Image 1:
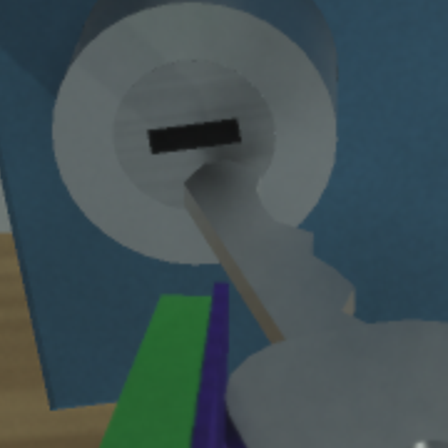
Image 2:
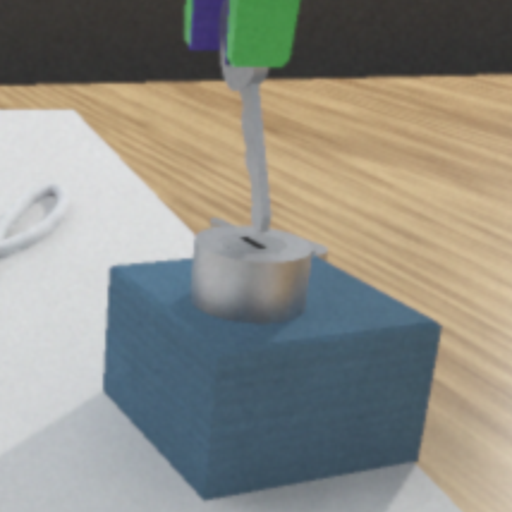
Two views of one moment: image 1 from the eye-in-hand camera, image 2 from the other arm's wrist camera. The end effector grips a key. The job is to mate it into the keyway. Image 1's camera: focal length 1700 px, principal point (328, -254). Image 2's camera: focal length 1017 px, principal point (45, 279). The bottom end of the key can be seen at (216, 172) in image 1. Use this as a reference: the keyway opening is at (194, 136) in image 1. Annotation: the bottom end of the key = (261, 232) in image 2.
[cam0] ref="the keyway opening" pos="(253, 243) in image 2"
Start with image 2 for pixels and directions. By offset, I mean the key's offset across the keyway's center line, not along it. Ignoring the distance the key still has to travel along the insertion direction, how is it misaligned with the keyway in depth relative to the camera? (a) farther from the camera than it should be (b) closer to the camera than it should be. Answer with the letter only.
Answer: a
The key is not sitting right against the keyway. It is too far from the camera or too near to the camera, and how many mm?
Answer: Too far from the camera, by 2.7 mm.
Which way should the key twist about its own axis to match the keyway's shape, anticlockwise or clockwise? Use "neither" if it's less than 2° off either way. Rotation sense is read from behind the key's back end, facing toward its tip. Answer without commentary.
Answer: Anticlockwise
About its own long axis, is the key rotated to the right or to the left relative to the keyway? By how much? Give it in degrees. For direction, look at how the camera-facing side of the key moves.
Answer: Left, 9.9°
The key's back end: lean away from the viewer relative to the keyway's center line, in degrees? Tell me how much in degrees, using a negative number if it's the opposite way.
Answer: 17.6
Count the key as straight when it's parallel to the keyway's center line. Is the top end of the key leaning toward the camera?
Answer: No
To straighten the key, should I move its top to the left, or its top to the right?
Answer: Top to the right
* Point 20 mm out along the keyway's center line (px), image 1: (168, 269)
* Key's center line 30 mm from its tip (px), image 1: (350, 361)
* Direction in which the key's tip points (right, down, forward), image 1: [-0.34, -0.16, 0.93]
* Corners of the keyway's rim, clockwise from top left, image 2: (238, 237), (248, 237), (267, 248), (258, 249)
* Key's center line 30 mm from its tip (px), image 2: (247, 80)
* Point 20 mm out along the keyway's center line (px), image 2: (263, 141)
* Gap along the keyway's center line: 1.4 mm
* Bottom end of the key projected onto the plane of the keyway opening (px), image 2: (261, 239)
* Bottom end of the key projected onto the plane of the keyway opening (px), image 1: (217, 164)
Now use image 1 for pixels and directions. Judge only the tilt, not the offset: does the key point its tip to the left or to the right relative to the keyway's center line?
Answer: Left
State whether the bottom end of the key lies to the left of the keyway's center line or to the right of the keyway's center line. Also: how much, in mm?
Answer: Right, 2.2 mm
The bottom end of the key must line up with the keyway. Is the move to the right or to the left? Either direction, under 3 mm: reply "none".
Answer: none
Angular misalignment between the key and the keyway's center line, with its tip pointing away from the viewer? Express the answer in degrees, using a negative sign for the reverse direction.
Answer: 7.1
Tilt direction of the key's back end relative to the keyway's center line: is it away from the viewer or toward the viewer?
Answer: Toward
